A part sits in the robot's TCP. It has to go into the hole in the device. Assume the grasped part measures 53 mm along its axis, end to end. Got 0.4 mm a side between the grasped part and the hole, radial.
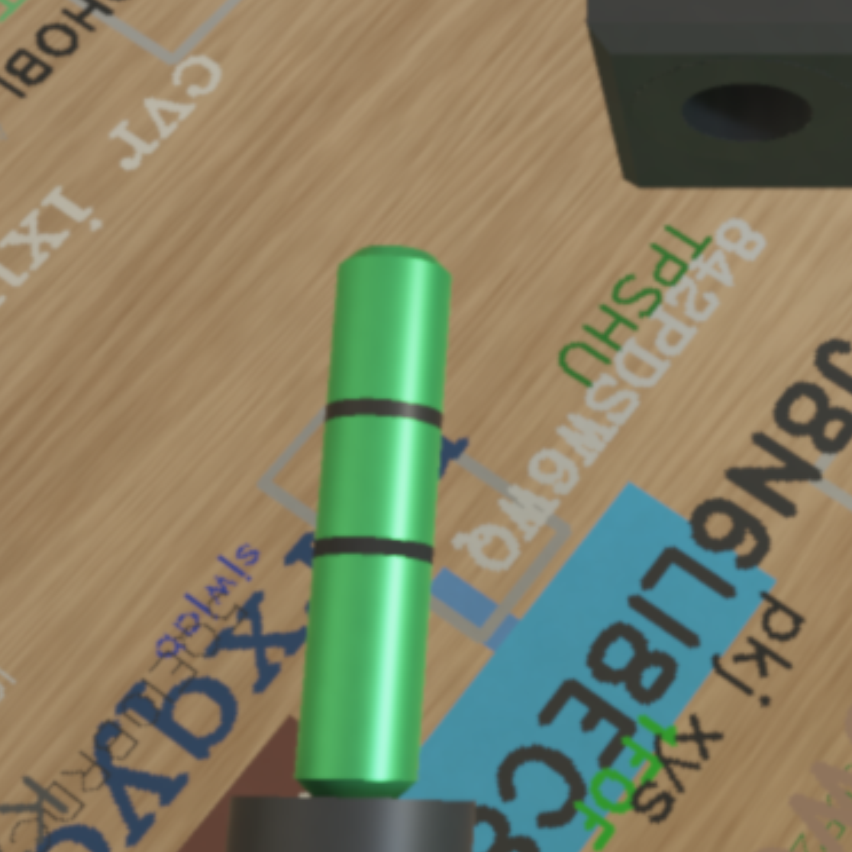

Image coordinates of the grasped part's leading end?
(396, 257)
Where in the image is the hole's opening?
(746, 112)
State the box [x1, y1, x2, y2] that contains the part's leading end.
[356, 244, 435, 269]
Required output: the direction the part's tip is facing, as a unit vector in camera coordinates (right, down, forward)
[0.02, -0.97, 0.23]
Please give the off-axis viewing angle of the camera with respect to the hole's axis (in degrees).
64
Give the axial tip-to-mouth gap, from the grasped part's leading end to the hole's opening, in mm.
5
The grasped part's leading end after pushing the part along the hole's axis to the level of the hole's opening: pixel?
(402, 168)
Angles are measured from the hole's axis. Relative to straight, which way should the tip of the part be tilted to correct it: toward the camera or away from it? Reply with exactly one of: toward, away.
away
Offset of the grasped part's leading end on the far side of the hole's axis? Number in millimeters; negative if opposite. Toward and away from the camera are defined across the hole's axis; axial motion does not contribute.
+10
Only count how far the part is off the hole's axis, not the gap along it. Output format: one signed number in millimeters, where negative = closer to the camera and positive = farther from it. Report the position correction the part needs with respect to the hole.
-10
